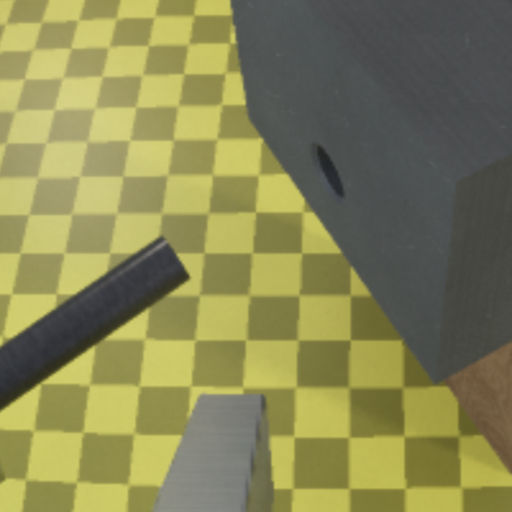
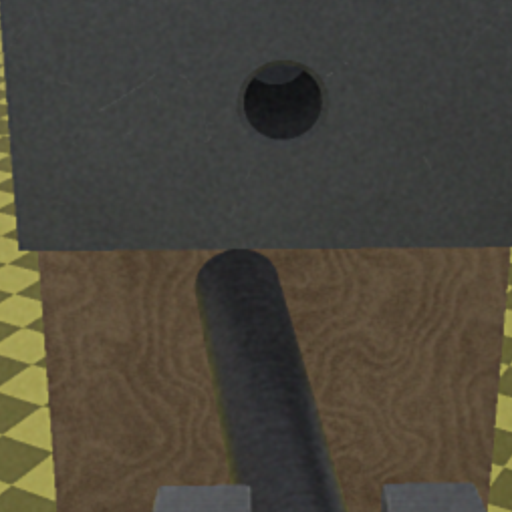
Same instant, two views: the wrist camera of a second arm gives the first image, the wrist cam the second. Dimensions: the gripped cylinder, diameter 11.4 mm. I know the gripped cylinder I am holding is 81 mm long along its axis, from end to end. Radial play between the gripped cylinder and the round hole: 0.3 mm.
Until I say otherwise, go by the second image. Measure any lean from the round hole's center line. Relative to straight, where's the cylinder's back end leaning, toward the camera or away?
It's leaning away from the camera.
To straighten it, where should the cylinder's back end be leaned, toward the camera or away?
It should be leaned toward the camera.
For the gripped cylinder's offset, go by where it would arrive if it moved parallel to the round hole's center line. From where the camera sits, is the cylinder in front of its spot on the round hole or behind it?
behind
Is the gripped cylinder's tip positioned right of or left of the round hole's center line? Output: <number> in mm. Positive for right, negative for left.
-8
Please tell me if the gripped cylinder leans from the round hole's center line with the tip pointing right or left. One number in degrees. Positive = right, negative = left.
-6
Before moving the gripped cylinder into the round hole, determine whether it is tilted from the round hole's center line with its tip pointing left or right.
left
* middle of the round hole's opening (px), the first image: (327, 173)
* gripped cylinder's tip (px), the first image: (175, 257)
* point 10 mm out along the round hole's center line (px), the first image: (284, 193)
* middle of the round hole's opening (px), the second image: (283, 104)
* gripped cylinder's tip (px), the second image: (237, 285)
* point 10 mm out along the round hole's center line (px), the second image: (285, 126)
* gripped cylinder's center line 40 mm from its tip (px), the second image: (282, 473)
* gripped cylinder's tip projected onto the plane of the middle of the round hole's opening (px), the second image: (234, 192)
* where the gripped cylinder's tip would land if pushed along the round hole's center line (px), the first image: (313, 190)
